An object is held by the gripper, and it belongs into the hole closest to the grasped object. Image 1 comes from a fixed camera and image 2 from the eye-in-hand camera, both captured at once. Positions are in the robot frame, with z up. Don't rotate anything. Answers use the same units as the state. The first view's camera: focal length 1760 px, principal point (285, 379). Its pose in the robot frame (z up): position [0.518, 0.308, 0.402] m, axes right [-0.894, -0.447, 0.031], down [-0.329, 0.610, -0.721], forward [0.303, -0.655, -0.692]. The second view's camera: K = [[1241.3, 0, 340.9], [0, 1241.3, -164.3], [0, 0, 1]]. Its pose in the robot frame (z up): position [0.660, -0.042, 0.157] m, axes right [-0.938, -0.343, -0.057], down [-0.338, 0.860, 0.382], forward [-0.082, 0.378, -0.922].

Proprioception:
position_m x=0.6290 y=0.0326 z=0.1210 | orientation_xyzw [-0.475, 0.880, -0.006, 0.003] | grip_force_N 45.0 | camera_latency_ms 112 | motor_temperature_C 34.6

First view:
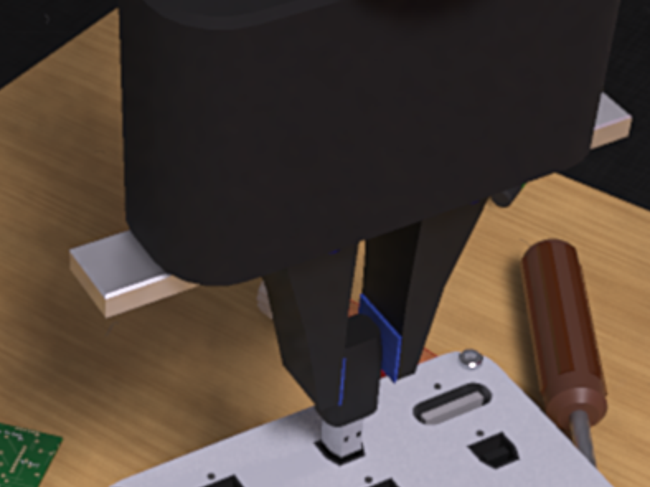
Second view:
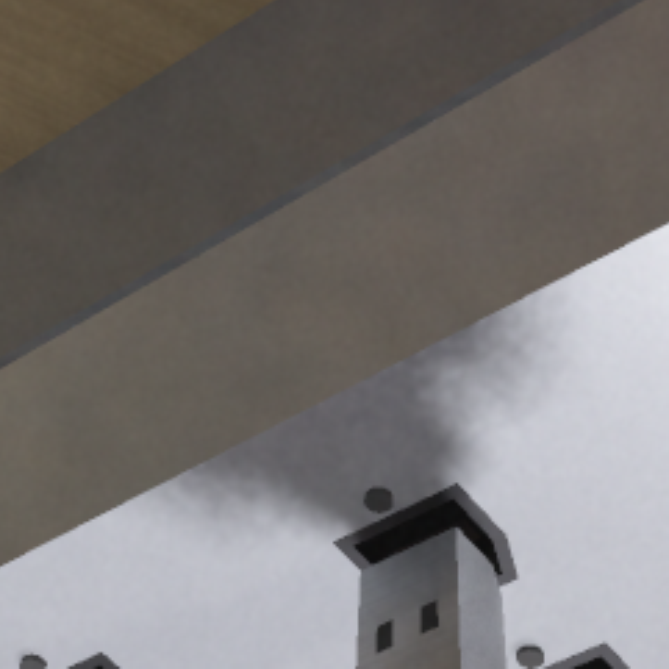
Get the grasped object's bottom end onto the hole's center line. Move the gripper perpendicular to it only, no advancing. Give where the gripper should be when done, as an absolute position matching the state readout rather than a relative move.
x=0.6292 y=0.0327 z=0.1210

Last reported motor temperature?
34.6 C

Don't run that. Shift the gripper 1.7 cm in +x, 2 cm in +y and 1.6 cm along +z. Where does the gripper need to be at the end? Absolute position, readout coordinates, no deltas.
x=0.6460 y=0.0526 z=0.1370
